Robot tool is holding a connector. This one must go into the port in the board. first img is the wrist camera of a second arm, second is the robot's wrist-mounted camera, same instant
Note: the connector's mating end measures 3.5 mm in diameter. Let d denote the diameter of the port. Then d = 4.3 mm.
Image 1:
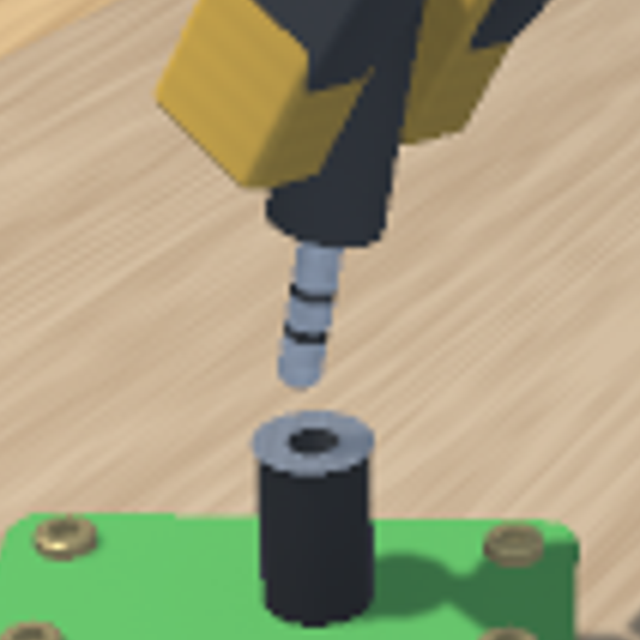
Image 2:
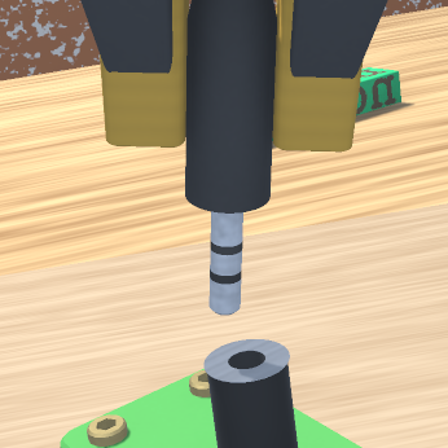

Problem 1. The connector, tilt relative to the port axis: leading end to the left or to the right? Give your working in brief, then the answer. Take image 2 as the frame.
Leading end at [224, 309]
30 mm back along its center line: [231, 51]
If it were straight, that would be at [190, 47]
The difference has a component of 40.0 px to the right
At about 9.58 px/mm, that's 40.0 / 9.58 = 4.2 mm
Its top leans asin(4.2 / 30) = 8° that way, so its leading end points to the left
=> Left
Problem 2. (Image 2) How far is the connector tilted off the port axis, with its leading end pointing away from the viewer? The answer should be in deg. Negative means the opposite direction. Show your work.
If it were straight, the connector would be seen about 65° from end-on
It's seen about 59° from end-on
Its top leans 65 - 59 = 6° toward the viewer, so its leading end points away from the viewer
=> 6
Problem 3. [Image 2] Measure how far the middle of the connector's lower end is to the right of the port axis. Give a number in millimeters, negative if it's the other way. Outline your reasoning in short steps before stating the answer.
Leading end at [224, 309], port at [246, 360]
Gap along the axis ≈ 6.5 mm
Pushed straight in, it lands at [231, 362]
Its miss has a component of 15.3 px to the left
Scale that way ≈ 8.82 px/mm
Offset = 15.3 / 8.82 = 1.7 mm
=> -1.7
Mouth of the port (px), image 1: [313, 441]
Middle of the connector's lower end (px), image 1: [298, 381]
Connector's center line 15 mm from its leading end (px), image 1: [326, 210]
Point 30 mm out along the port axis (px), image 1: [300, 101]
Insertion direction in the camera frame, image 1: [-0.06, 0.87, 0.49]
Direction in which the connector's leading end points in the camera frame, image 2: [-0.03, 0.96, 0.29]
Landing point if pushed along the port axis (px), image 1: [300, 451]
